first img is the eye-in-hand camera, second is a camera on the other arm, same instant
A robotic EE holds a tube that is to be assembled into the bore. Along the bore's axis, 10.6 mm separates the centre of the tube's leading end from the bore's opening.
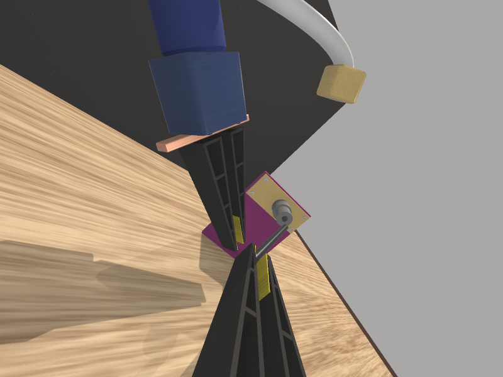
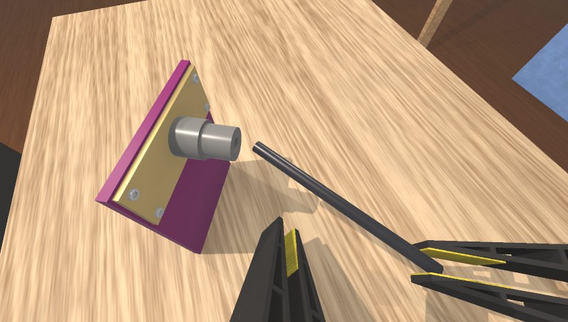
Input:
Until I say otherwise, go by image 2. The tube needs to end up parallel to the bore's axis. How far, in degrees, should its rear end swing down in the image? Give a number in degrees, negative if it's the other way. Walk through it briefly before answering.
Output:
Tip at (256, 146)
50 mm back along its center line: (327, 195)
If it were straight, that would be at (341, 158)
The difference has a component of 37.6 px down in the image
At about 1.79 px/mm, that's 37.6 / 1.79 = 21.0 mm
Its rear end leans asin(21.0 / 50) = 25° that way, so its tip points up in the image
So: -25
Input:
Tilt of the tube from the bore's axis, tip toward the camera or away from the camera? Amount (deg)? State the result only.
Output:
Away, 11 degrees
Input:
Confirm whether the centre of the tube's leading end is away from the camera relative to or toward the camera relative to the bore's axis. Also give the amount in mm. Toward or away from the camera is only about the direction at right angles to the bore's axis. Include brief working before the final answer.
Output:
Image 2: tip at (256, 146), bore at (236, 144)
Image 1: tip at (285, 227), bore at (284, 219)
Let g be the gap along the axis, d the offset away from image 2's camera, and s the offset downward in image 2
s ≈ -0.5 mm
In image 2 it looks 11.5 mm out along the axis: 0.96 g + 0.29 d = 11.5
In image 1 it looks 8.9 mm out along the axis: 0.48 g + 0.75 d - 0.46 s = 8.9
Solving: g = 10.5 mm, d = 4.8 mm
So: Away, 4.8 mm
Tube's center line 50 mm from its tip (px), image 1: (274, 238)
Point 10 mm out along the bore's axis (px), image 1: (285, 223)
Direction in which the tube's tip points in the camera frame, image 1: [0.34, -0.06, 0.94]
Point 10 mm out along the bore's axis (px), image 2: (253, 146)
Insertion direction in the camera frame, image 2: [-0.99, -0.14, 0.09]
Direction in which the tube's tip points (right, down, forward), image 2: [-0.80, -0.55, 0.24]
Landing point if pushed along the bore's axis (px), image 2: (238, 143)
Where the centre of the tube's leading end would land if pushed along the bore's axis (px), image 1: (283, 222)
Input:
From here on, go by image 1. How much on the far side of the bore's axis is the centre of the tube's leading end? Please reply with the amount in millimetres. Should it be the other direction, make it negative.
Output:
+4.4
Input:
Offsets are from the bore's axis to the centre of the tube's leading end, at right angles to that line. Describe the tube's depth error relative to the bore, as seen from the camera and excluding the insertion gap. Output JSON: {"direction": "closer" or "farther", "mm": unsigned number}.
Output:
{"direction": "farther", "mm": 4.4}
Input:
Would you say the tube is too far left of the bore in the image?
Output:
Yes
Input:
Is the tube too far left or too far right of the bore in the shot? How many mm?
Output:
Left, 2.1 mm
